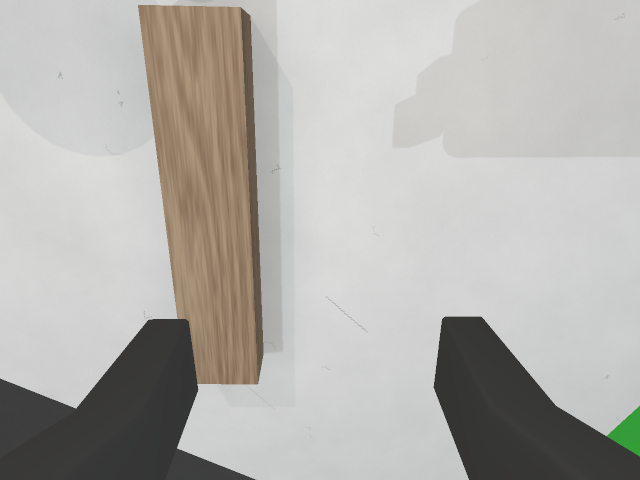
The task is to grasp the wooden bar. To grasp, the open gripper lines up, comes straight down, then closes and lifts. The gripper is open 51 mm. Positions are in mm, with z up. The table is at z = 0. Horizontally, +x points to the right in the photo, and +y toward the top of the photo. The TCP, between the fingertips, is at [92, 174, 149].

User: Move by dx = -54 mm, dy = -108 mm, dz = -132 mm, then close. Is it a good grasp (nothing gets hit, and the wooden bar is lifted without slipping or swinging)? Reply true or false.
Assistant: true

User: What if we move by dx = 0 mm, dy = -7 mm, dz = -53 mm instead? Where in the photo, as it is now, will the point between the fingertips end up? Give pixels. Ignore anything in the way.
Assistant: [315, 273]
